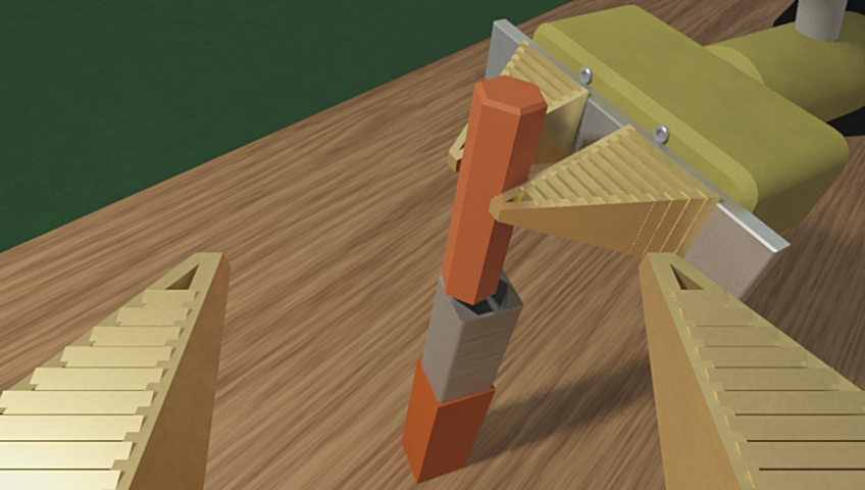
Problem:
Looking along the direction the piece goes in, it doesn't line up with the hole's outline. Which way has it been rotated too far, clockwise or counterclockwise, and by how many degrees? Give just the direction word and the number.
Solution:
counterclockwise 15
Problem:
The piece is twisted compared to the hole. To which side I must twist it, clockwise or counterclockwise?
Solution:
Clockwise
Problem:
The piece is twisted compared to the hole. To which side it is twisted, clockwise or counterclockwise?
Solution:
Counterclockwise
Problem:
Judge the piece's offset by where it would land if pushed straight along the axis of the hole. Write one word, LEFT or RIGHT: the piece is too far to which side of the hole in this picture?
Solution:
LEFT
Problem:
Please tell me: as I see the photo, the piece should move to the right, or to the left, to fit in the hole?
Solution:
To the right
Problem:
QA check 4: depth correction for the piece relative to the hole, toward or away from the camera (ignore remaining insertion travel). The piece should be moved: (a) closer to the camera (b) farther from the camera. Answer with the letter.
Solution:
b
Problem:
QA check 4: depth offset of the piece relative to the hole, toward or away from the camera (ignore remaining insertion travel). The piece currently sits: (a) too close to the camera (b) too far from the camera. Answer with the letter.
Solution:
a
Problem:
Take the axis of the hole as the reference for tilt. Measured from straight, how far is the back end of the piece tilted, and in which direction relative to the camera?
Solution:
2°, away from the camera
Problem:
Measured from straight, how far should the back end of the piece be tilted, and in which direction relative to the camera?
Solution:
2°, toward the camera
